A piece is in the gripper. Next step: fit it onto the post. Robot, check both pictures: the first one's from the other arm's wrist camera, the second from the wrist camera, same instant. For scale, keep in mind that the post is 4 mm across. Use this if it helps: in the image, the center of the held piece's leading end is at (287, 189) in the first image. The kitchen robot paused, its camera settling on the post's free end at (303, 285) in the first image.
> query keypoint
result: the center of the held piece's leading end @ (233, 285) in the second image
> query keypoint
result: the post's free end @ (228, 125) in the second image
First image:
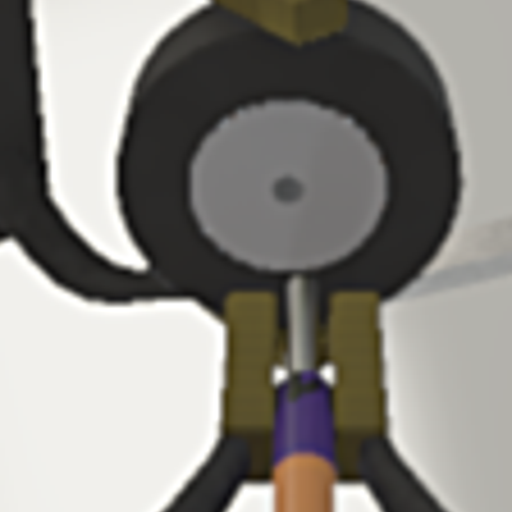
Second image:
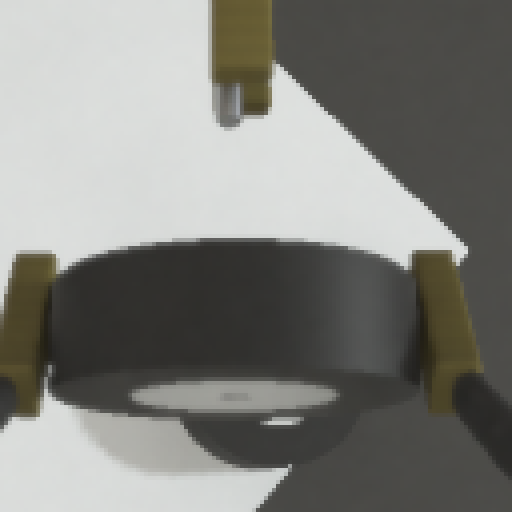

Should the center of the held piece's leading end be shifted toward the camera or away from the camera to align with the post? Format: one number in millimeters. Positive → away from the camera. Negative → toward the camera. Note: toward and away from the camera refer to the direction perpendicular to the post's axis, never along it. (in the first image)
-1
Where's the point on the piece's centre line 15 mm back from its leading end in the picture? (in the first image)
(288, 138)
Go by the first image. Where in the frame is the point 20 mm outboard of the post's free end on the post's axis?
(303, 202)
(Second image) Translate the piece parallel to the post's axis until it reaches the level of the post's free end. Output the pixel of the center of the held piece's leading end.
(232, 120)
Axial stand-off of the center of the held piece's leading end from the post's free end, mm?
24 mm
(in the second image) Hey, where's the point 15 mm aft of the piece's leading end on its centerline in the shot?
(234, 392)
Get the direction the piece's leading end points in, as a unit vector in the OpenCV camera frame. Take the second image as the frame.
[0.00, -0.94, 0.35]
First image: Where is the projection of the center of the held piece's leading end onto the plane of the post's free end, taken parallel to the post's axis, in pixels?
(286, 289)
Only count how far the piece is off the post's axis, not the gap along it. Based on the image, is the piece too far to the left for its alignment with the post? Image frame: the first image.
Yes
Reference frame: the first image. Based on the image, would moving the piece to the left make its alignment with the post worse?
Yes
